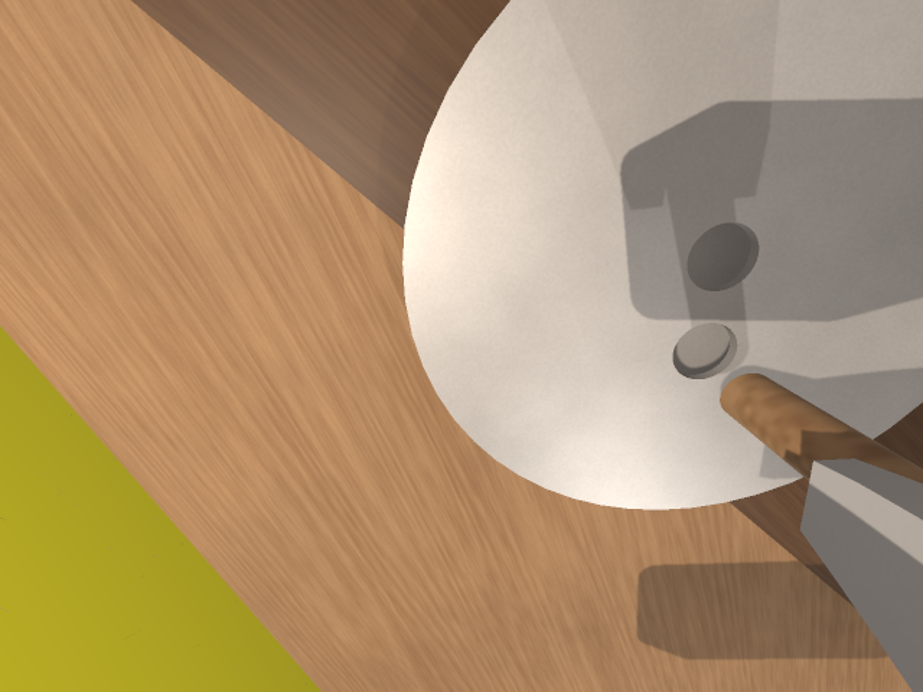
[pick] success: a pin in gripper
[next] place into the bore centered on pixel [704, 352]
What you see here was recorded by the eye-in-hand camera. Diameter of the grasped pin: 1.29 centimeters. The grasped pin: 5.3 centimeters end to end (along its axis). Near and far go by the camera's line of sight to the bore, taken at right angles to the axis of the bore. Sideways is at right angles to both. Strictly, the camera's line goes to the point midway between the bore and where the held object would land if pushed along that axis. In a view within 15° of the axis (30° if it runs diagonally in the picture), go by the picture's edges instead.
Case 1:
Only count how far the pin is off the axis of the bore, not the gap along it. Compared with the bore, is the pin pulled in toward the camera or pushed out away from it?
Pushed out

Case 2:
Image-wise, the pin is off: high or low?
Low
